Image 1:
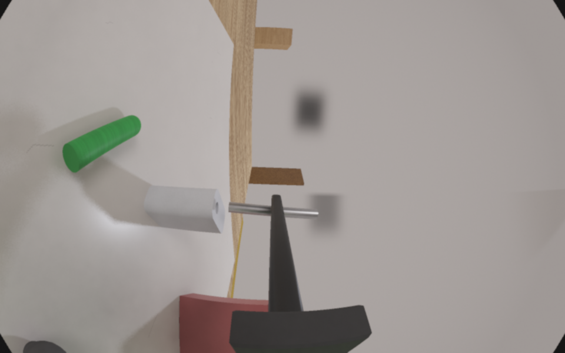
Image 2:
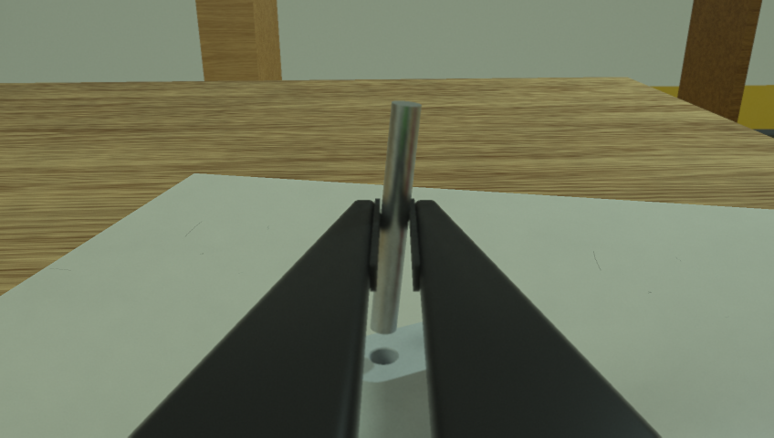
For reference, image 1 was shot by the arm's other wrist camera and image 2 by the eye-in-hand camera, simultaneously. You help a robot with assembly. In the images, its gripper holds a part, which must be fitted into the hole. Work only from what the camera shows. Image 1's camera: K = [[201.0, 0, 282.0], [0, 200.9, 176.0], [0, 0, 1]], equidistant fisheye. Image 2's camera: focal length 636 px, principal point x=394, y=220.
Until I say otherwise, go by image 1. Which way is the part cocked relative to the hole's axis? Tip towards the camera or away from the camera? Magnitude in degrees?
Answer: Towards, 5°

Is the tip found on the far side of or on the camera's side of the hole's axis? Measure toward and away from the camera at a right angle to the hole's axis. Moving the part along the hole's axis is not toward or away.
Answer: Far side

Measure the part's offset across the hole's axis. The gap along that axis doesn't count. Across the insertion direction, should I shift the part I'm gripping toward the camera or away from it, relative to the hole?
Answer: I should shift it toward the camera.

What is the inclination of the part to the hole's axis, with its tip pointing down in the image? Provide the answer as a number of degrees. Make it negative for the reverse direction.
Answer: -3

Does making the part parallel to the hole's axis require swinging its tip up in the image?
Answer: No

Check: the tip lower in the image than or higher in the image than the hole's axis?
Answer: Higher
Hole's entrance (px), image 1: x=217, y=207
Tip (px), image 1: x=229, y=207
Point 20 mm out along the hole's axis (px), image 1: x=247, y=209
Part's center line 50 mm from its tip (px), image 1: x=303, y=213
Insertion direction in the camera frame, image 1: [-1.00, -0.04, -0.07]
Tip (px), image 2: x=383, y=327
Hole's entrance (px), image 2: x=383, y=355
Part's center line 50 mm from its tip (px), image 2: x=402, y=142
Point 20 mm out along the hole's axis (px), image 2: x=383, y=289
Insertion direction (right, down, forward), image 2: [0.00, 0.93, 0.37]
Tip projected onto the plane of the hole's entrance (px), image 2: x=383, y=352
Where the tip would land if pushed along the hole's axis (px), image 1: x=217, y=206

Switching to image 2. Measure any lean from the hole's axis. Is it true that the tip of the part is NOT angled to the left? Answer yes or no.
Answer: no

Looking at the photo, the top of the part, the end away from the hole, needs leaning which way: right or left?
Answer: left
